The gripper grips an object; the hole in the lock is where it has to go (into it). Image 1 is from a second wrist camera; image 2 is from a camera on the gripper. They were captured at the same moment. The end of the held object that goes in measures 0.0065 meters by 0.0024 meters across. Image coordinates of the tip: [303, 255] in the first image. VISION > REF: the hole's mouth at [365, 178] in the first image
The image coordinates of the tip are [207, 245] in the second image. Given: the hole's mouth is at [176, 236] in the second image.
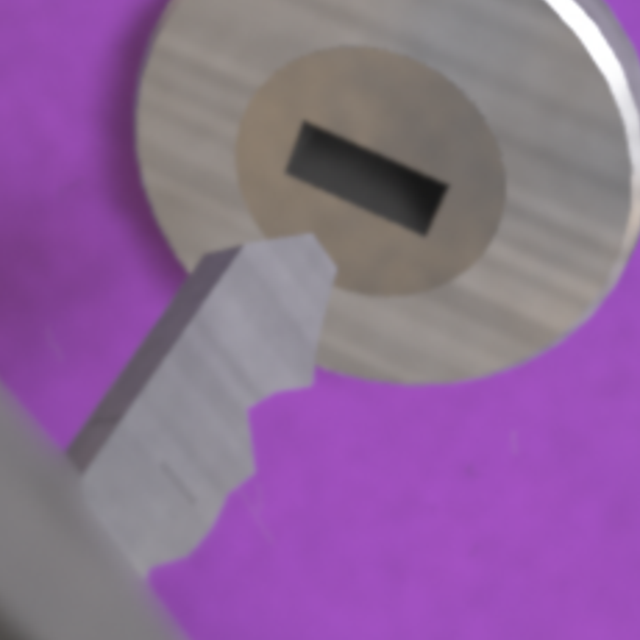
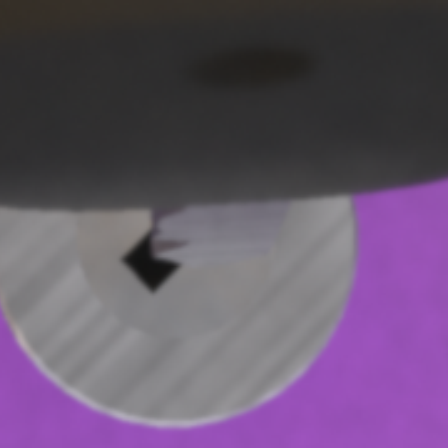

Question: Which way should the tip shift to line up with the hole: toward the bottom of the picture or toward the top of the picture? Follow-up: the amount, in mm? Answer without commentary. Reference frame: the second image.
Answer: 0.5 mm up
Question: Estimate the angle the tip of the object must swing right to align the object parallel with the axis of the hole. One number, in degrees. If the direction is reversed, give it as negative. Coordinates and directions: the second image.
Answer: -8
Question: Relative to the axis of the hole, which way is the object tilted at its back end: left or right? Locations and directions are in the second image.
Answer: Left
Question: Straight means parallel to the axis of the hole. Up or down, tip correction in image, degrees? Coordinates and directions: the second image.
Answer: Up 11°
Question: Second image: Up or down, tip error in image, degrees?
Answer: Down 11°
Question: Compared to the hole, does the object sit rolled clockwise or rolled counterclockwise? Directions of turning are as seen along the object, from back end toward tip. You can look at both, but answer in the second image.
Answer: Clockwise
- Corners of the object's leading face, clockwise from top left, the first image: [270, 243], [312, 233], [337, 268], [294, 276]
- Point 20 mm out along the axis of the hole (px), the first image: [171, 460]
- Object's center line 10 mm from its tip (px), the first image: [183, 431]
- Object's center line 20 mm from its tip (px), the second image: [221, 159]
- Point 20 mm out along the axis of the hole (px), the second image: [236, 237]
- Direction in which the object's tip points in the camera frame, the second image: [0.02, 0.24, 0.97]
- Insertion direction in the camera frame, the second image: [-0.11, 0.05, 0.99]
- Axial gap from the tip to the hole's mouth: 7.4 mm
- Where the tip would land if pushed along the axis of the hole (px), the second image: [187, 244]
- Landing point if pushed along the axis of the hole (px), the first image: [367, 162]
